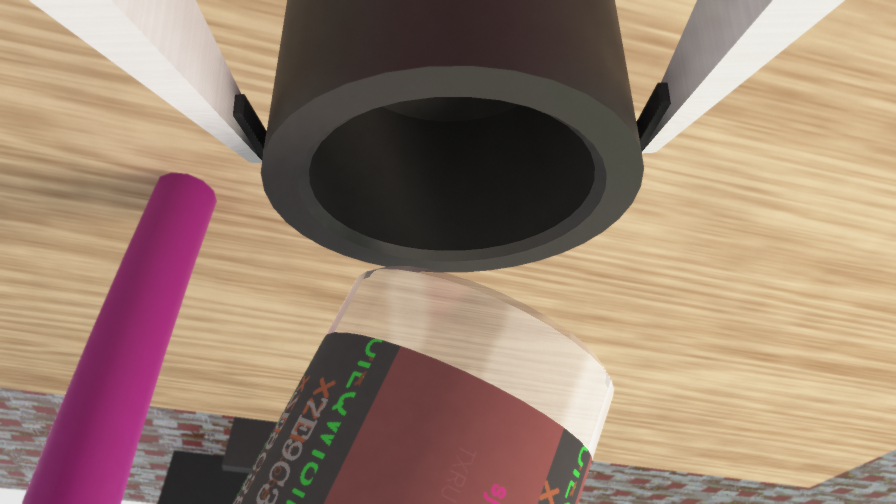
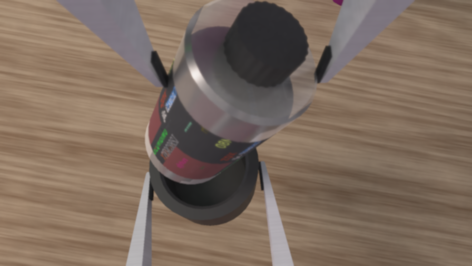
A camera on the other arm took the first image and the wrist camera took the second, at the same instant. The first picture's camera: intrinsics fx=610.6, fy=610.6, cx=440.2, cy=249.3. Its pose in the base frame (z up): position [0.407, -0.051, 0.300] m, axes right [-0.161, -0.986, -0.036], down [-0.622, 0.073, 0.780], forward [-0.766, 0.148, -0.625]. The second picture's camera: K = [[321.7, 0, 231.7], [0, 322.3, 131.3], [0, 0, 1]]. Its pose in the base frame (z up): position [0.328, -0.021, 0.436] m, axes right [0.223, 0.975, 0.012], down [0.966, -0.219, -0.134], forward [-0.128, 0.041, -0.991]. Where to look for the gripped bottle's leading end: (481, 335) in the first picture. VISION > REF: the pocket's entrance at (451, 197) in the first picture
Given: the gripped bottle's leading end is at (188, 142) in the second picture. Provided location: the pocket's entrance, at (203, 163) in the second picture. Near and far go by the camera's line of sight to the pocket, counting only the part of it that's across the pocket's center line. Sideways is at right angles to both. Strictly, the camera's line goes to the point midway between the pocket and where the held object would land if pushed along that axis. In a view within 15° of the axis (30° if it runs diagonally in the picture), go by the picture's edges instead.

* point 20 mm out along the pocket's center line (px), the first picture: (452, 286)
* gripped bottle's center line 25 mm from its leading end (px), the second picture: (200, 127)
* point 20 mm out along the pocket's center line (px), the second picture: (199, 155)
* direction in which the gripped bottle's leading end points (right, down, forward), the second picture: [-0.37, 0.35, 0.86]
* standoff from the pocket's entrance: 2.7 cm
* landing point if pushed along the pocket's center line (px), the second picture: (195, 154)
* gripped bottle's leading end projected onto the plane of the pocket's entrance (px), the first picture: (477, 213)

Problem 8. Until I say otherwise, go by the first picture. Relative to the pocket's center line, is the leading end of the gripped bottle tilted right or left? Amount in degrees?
24° right

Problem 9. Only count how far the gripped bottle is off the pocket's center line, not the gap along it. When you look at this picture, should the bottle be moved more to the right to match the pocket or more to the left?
left

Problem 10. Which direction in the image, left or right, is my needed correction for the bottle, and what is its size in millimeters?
Left, 5 mm

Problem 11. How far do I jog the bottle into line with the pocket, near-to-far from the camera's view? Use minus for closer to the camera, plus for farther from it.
-7 mm

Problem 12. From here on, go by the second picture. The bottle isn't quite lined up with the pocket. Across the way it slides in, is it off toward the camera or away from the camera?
away

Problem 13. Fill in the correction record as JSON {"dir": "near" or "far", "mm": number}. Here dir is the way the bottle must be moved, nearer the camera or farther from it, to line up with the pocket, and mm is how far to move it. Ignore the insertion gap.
{"dir": "near", "mm": 9}
